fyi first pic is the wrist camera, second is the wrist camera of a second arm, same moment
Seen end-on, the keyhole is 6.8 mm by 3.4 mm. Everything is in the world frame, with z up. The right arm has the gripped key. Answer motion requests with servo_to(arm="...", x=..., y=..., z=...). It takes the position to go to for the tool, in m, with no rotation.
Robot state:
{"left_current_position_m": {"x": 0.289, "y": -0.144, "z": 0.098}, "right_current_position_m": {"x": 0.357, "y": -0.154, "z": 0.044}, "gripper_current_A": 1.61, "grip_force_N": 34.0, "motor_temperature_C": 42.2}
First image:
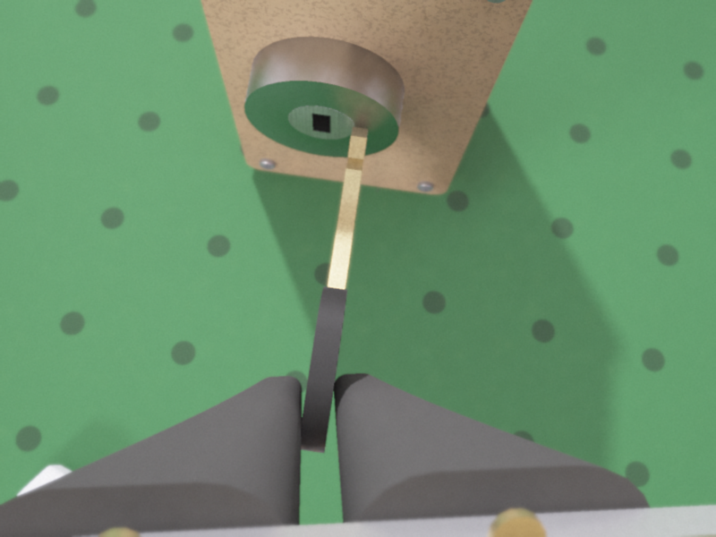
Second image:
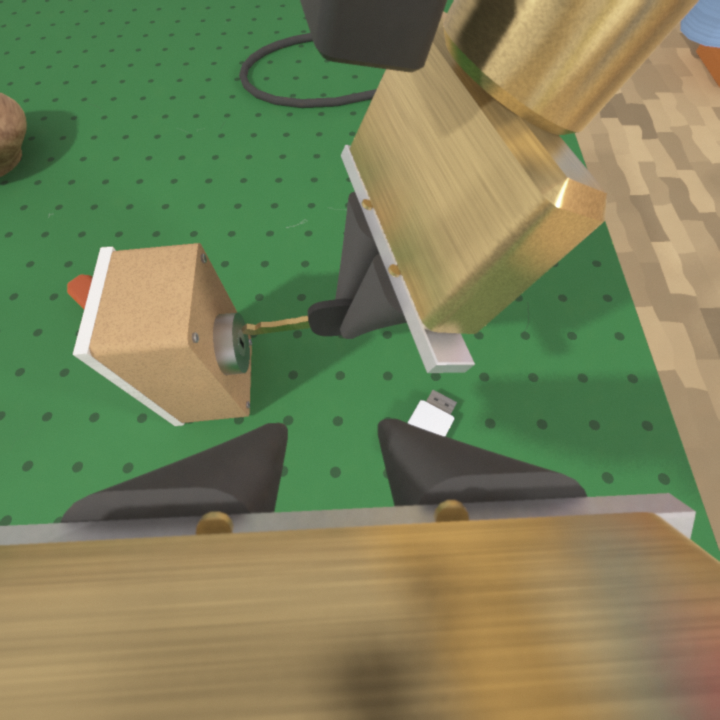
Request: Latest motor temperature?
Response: 42.2 C
